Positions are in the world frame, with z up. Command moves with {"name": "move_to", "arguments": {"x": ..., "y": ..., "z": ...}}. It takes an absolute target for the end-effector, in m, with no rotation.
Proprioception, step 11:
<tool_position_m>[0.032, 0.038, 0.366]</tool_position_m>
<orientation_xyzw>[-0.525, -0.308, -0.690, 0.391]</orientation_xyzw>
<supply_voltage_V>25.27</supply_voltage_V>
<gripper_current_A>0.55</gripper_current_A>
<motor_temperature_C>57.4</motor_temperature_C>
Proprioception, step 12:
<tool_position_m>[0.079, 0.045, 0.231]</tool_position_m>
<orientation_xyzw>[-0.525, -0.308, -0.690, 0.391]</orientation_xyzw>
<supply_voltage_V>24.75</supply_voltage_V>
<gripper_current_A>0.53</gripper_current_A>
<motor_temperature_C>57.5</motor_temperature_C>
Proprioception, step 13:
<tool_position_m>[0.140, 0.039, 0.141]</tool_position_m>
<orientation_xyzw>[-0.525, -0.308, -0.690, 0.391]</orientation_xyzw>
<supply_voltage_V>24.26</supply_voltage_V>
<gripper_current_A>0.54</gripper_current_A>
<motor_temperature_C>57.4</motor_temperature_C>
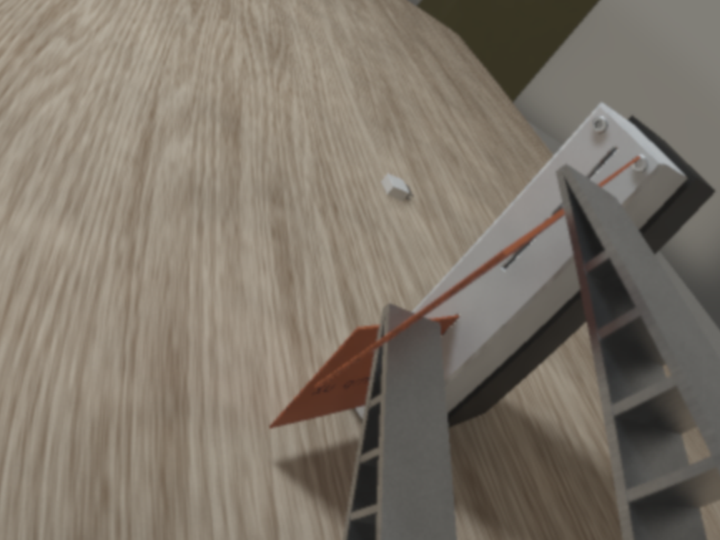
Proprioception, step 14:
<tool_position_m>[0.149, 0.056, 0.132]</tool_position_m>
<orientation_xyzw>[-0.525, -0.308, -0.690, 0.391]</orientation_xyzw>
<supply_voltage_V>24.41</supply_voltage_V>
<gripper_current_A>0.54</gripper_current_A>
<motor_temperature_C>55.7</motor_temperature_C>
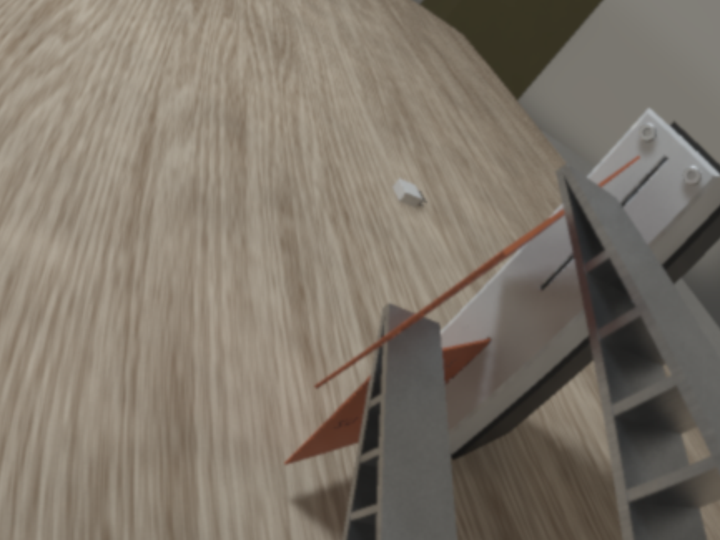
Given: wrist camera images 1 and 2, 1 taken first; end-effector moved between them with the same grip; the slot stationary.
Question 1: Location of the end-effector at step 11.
[0.032, 0.038, 0.366]
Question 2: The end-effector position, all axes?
[0.149, 0.056, 0.132]
